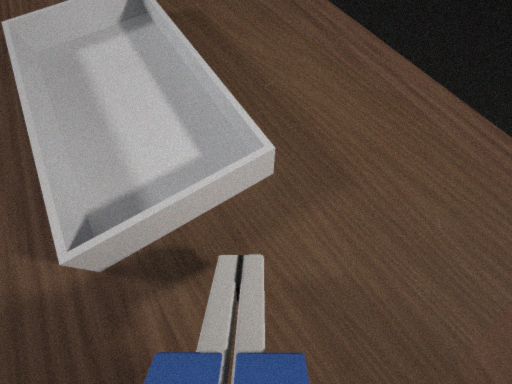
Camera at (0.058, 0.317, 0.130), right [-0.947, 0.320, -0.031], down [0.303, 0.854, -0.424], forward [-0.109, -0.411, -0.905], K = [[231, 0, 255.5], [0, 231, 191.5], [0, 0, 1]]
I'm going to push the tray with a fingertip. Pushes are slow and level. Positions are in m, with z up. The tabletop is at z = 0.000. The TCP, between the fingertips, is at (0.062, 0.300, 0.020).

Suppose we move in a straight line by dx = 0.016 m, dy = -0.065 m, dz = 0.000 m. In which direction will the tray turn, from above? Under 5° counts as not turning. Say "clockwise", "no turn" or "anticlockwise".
no turn

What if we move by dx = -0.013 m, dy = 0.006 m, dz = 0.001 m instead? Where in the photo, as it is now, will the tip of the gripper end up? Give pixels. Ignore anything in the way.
(273, 266)

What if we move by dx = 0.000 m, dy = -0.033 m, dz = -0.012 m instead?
(226, 210)
